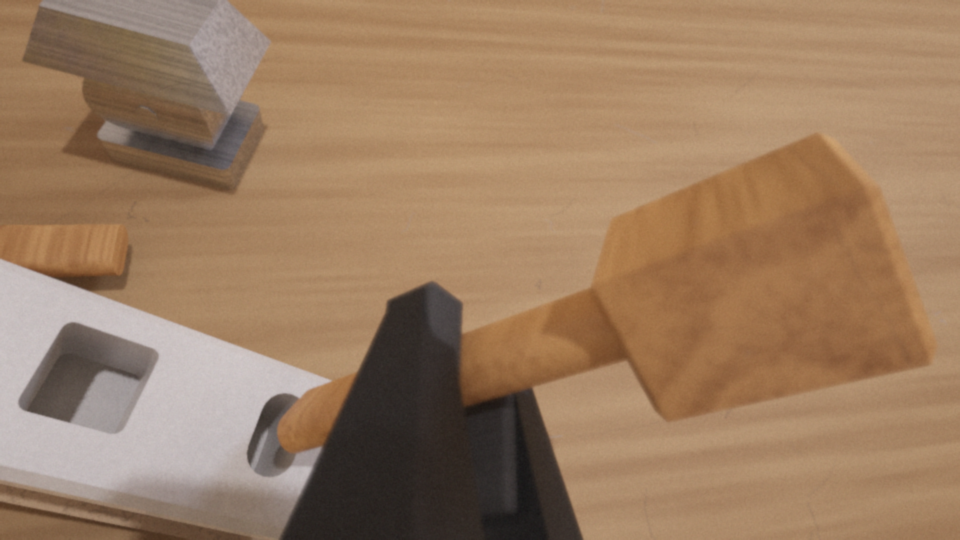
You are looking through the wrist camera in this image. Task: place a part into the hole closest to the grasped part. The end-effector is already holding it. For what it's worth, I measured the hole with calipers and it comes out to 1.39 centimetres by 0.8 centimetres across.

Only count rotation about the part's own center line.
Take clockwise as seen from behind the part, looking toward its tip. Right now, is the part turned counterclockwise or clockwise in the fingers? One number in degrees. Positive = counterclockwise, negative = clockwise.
-30.3
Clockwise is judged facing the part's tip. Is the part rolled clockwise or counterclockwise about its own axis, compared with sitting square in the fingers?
counterclockwise
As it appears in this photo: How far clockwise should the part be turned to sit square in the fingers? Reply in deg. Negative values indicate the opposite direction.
-30.3
